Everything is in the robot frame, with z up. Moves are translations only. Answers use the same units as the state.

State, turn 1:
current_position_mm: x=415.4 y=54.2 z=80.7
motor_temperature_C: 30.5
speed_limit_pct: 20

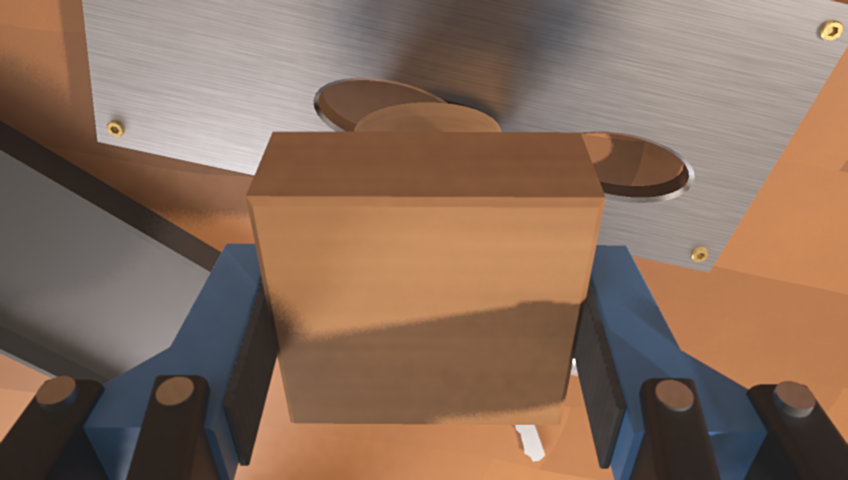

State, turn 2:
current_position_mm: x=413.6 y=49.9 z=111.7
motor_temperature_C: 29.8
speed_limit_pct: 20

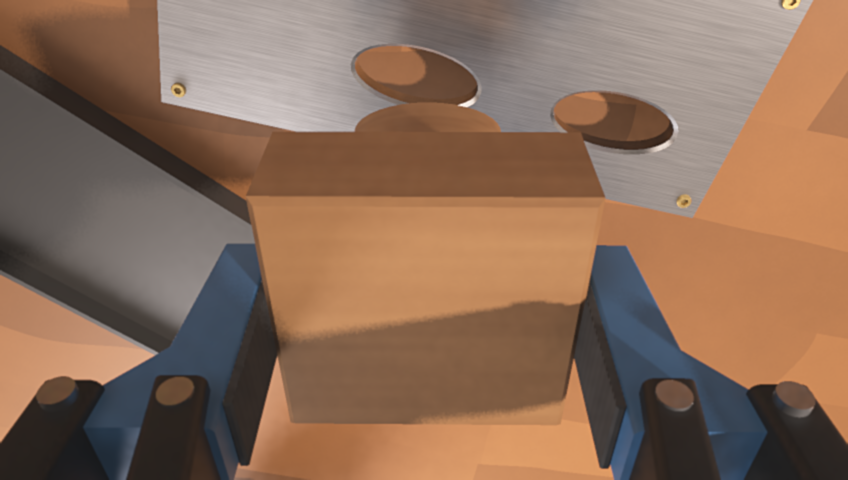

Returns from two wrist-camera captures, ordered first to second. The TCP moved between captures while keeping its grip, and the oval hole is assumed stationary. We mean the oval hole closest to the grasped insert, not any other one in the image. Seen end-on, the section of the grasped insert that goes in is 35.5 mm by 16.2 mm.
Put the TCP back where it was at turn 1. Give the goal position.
x=415.4 y=54.2 z=80.7
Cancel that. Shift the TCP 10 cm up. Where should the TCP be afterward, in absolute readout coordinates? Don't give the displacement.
x=413.6 y=49.9 z=211.7
